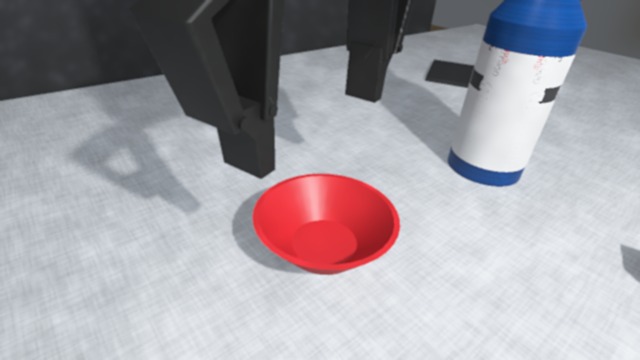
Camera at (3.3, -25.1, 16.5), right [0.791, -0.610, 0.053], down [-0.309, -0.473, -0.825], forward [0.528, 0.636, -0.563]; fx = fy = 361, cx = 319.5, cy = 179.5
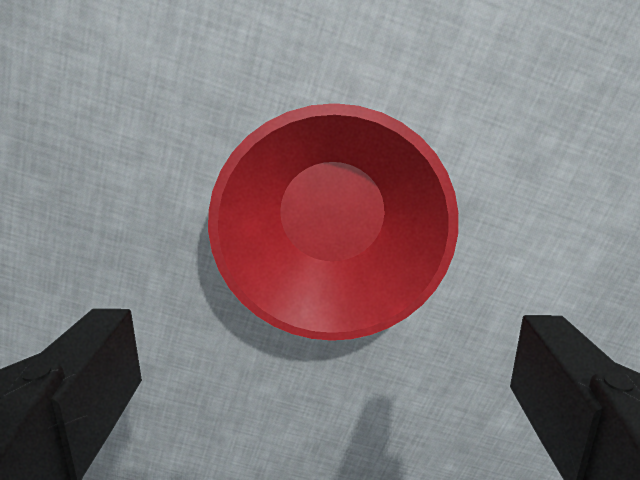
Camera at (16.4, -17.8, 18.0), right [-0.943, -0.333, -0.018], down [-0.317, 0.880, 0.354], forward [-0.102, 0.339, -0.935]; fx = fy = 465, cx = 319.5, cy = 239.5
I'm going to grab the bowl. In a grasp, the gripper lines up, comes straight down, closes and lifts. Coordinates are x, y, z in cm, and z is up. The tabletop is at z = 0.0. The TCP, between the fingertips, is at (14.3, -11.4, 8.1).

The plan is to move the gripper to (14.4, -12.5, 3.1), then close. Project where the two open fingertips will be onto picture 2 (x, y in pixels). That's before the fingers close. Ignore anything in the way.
(195, 236) and (471, 240)

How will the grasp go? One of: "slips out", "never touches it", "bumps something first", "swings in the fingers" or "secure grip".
never touches it
